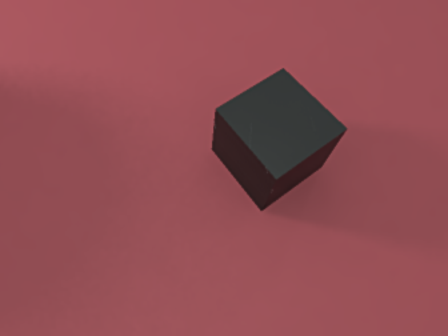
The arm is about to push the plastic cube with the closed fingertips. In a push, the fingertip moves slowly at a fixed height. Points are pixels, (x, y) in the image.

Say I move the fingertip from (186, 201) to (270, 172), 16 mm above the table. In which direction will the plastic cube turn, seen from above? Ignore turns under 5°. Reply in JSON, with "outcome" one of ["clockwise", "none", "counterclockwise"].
{"outcome": "counterclockwise"}
